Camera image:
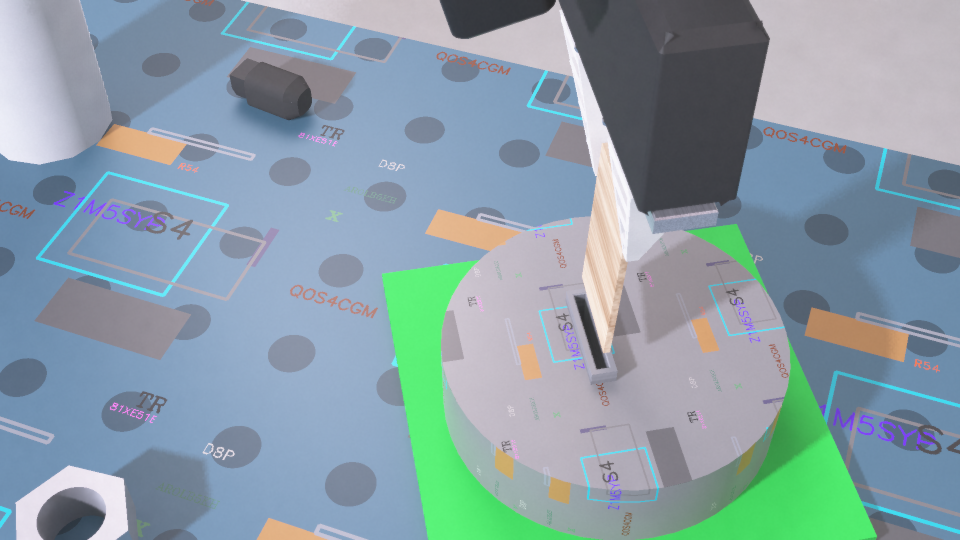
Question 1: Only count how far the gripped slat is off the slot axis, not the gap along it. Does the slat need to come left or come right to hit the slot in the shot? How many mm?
Left, 1 mm
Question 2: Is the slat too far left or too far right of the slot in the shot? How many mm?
Right, 1 mm
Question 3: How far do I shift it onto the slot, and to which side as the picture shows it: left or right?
1 mm to the left
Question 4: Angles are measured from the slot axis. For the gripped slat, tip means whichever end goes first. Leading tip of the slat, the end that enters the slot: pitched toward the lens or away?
Away
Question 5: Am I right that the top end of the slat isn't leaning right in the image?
No
